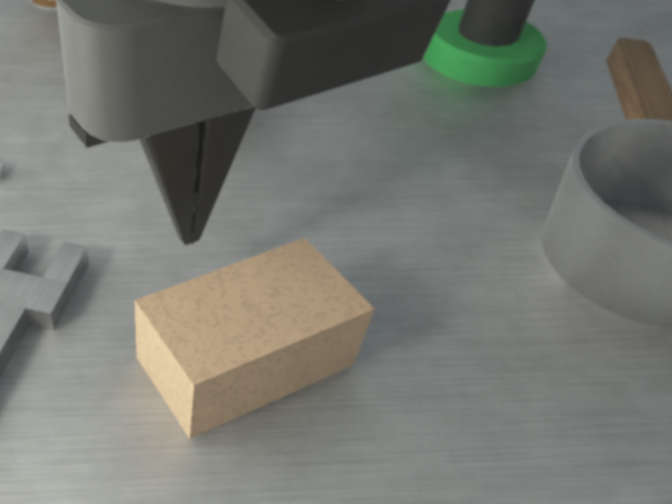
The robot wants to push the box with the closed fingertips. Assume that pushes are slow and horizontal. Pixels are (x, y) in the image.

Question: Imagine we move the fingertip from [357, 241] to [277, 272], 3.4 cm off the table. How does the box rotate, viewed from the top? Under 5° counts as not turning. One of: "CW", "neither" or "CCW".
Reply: CCW

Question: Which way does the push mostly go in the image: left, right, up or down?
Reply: left
